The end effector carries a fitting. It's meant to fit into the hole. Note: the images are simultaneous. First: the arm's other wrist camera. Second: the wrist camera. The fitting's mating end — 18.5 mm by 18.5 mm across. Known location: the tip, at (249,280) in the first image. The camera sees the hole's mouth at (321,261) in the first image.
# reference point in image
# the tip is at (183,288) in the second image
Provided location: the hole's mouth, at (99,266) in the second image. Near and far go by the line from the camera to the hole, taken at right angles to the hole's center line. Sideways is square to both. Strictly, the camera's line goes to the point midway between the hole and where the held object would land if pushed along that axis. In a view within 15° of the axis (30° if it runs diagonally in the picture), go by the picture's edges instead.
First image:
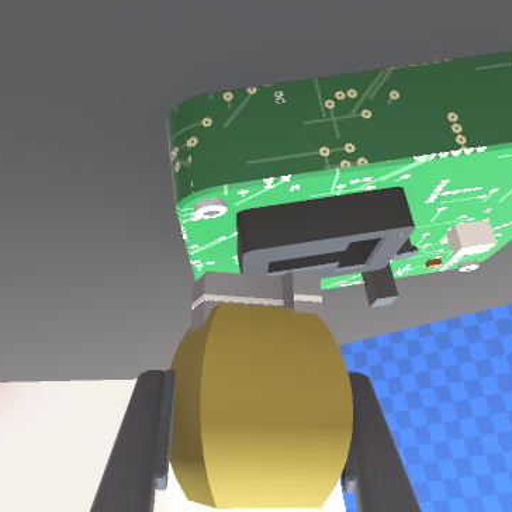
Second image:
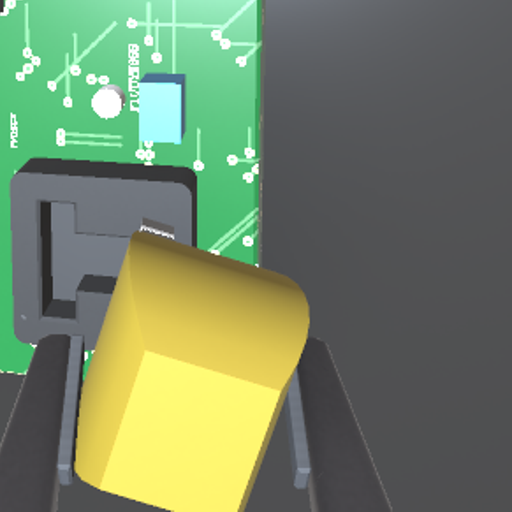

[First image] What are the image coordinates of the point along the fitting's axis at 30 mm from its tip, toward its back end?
(250,480)
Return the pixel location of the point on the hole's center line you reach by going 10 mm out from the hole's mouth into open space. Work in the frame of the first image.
(334,319)
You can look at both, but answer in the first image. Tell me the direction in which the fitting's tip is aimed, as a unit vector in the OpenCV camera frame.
[0.01, -0.87, 0.49]
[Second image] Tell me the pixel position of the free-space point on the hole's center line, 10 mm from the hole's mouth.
(82,299)
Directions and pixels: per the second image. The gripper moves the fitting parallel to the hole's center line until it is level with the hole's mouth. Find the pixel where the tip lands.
(184,282)
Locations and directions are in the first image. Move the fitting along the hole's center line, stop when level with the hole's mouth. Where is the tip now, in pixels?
(248,270)
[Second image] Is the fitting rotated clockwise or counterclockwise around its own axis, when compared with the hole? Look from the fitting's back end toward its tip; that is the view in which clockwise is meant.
Clockwise
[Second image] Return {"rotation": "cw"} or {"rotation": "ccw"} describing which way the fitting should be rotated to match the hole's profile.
{"rotation": "ccw"}
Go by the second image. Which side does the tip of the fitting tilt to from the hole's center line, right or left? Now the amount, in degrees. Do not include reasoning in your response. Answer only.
Left, 9°
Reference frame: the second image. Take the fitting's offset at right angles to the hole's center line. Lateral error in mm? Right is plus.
13 mm
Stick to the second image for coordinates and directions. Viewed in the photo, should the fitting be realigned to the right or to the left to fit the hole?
Left
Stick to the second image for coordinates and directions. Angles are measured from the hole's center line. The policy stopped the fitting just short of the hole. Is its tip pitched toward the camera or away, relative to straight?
Its tip is pitched away from the camera.
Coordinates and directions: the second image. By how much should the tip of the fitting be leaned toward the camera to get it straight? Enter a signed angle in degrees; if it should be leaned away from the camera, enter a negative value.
3°
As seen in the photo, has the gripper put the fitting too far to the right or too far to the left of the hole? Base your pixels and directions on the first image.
It has put it too far to the left.
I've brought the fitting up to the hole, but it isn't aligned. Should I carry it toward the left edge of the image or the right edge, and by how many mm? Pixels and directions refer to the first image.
The right edge, 13 mm
